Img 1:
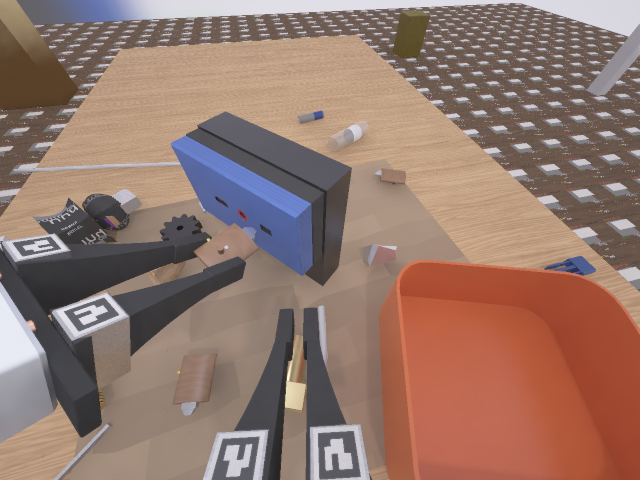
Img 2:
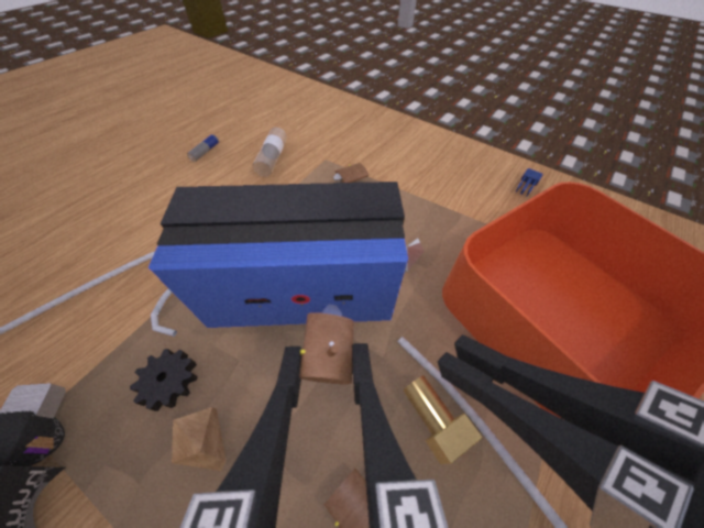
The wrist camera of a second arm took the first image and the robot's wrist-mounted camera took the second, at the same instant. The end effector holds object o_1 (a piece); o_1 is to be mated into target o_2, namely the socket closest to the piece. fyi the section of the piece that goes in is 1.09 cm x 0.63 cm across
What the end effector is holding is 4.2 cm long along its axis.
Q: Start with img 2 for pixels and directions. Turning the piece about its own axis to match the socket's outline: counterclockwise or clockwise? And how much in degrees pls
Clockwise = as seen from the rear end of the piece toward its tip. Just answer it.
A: 19° counterclockwise

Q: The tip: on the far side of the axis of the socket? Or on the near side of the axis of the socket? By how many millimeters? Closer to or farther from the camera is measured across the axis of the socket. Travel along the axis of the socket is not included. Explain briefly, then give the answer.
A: Img 2: tip at (332, 305), socket at (343, 297)
Img 1: tip at (254, 229), socket at (265, 230)
Let g be the gap along the axis, d the offset away from img 2's camera, and s the offset to the right in img 2
s ≈ -7.0 mm
In img 2 it looks 4.4 mm out along the axis: 0.88 g + 0.48 d + 0.01 s = 4.4
In img 1 it looks -5.7 mm across the axis (down is positive): 0.56 d + 0.83 s = -5.7
Solving: g = 5.0 mm, d = 0.2 mm
=> 0.2 mm to the far side

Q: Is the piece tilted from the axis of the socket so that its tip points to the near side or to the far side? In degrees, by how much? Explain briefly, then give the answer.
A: Tip at (332, 305)
30 mm back along its center line: (327, 356)
If it were straight, that would be at (332, 356)
The difference has a component of 0.3 px to the far side
At about 0.61 px/mm, that's 0.3 / 0.61 = 0.5 mm
Its rear end leans asin(0.5 / 30) = 1° that way, so its tip points to the near side
=> 1° to the near side

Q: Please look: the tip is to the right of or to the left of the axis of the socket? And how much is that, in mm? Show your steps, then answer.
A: Tip at (332, 305), socket at (343, 297)
Gap along the axis ≈ 5.0 mm
Pushed straight in, it lands at (331, 298)
Its miss has a component of 11.7 px left
Scale that way ≈ 1.66 px/mm
Offset = 11.7 / 1.66 = 7.0 mm
=> 7.0 mm left

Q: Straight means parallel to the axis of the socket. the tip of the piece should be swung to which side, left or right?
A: left

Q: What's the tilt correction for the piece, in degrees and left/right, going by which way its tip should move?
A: 5° left

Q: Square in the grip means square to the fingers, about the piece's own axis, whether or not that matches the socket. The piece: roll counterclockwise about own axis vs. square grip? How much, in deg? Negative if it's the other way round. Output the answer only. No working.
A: -19
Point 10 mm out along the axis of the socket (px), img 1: (256, 238)
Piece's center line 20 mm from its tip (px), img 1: (233, 246)
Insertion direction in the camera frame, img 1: [0.60, -0.64, 0.49]
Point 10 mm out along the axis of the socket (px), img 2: (344, 312)
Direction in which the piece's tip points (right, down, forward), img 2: [0.03, -0.82, 0.57]
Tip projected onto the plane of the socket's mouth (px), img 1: (259, 225)

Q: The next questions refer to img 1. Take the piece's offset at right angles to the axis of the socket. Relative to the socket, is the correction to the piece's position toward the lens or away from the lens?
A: Toward the lens

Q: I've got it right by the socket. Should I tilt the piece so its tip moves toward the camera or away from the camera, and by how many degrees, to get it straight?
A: Tip away from the camera, 3°

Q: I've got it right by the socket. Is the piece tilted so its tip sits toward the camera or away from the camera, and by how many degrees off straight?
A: Tip toward the camera, 3°
